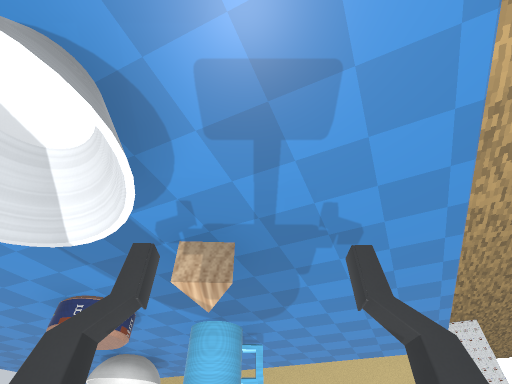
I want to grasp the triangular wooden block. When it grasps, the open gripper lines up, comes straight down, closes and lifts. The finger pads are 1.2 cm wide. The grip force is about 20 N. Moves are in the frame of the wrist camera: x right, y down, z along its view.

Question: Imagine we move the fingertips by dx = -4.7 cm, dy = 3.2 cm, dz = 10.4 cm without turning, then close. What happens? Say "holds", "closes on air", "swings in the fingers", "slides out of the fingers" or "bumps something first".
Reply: holds

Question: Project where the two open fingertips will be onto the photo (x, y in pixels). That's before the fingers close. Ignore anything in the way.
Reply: [144, 262] and [250, 263]

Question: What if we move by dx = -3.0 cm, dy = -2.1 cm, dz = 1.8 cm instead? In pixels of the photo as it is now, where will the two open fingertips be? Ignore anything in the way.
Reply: [112, 202] and [280, 204]

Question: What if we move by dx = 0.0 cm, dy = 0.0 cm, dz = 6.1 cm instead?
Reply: [188, 231] and [318, 232]

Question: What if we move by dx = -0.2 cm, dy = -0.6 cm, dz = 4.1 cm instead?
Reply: [178, 225] and [323, 227]

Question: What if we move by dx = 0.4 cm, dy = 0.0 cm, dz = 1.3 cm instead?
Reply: [174, 244] and [347, 246]

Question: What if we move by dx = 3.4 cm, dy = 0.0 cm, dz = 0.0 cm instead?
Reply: [231, 249] and [422, 251]

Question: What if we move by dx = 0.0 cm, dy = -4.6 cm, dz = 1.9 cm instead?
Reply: [170, 155] and [336, 157]

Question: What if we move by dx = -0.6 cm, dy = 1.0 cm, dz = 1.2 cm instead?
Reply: [152, 264] and [327, 266]

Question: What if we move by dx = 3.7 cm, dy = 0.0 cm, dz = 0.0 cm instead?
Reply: [238, 249] and [428, 251]
